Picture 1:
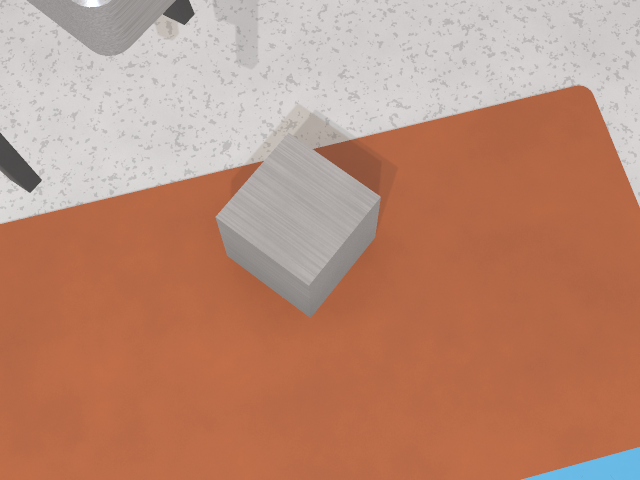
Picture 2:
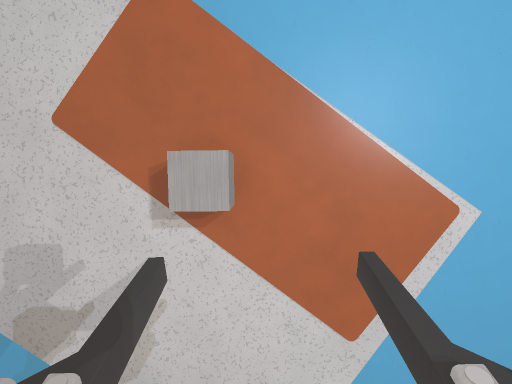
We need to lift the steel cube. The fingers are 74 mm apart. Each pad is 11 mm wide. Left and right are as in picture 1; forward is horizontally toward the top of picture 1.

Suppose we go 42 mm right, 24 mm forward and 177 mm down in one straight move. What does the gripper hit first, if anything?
Nothing
